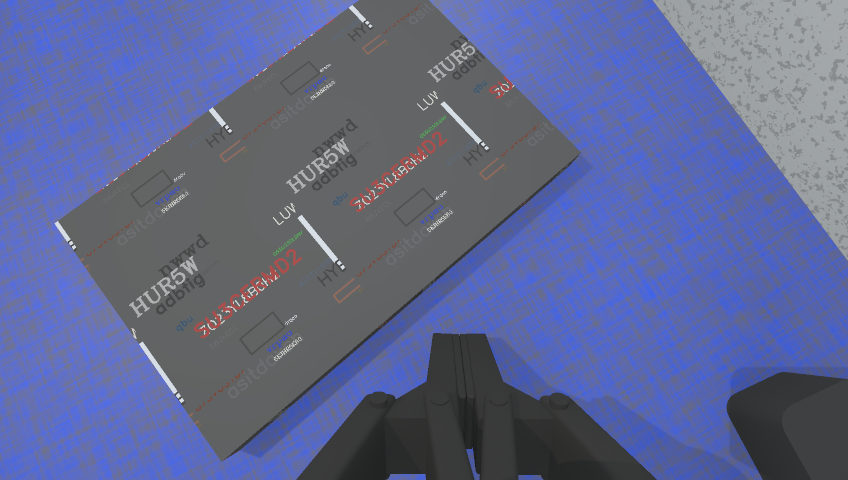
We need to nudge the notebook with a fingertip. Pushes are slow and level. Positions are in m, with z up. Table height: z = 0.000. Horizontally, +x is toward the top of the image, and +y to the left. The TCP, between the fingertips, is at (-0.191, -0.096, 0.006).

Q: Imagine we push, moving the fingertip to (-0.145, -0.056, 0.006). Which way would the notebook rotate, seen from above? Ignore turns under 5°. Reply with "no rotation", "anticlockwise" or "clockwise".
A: no rotation

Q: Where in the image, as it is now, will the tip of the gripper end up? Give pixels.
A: (343, 220)
